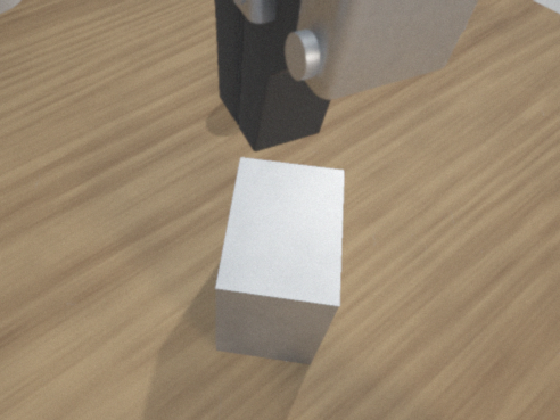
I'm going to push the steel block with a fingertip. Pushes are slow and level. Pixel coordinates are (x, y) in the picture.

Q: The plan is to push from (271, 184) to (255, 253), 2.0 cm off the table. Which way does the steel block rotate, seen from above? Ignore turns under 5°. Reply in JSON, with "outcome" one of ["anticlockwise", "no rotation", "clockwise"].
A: {"outcome": "anticlockwise"}

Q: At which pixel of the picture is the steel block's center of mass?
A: (276, 264)
